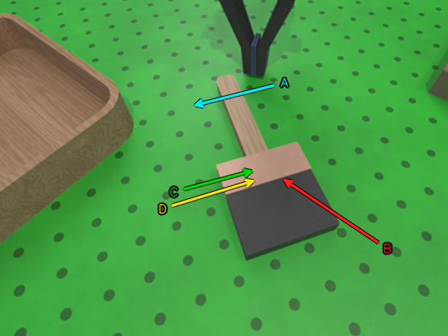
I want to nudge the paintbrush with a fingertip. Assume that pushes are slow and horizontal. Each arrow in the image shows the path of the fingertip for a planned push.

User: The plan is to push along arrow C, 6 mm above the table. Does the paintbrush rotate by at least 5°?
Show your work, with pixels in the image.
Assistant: The push goes from (184, 189) to (251, 171).
In the image, it goes mostly right.
The center of mass is at (261, 167).
The push's line passes through the center of mass.
Pushing right, through the center of mass, slides it with almost no turn.
Answer: No
